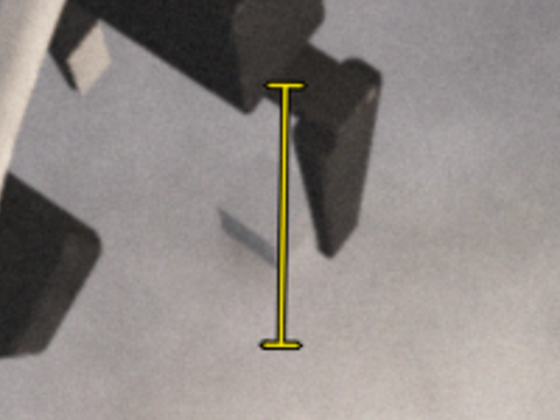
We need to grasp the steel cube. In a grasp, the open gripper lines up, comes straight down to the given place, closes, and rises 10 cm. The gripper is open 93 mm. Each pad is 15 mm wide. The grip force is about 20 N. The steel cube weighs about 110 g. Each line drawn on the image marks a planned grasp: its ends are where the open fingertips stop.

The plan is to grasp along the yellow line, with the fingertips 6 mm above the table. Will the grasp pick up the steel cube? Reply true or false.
true
